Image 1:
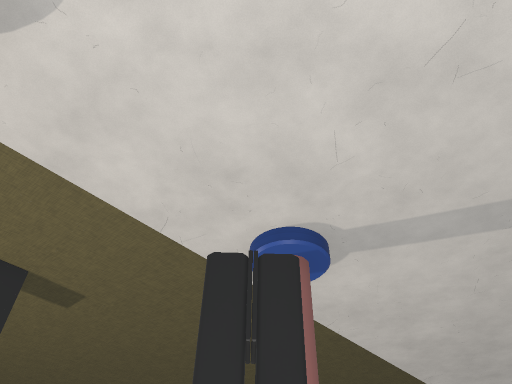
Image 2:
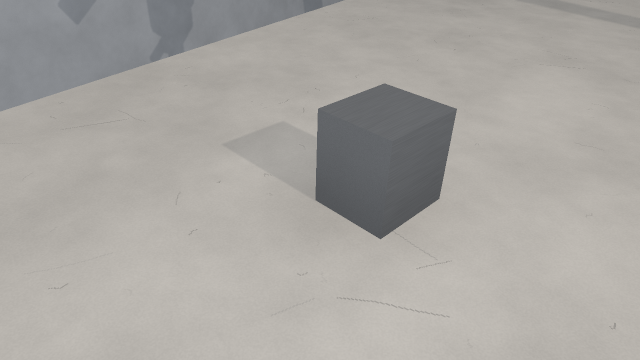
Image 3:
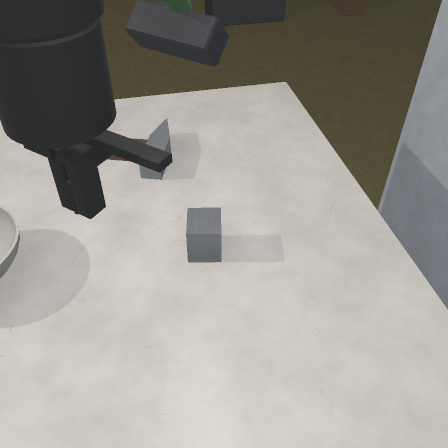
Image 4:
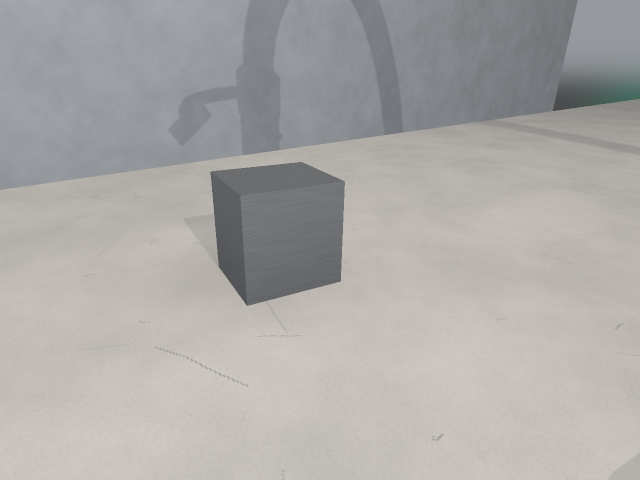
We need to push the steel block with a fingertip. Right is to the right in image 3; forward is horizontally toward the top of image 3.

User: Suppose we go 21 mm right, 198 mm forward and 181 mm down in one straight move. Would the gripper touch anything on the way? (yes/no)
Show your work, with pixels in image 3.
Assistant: Path of the gripper's tip: (84, 207) to (167, 212)
Height above the table: 203 mm to 22 mm
Nothing is in the way.
Answer: no
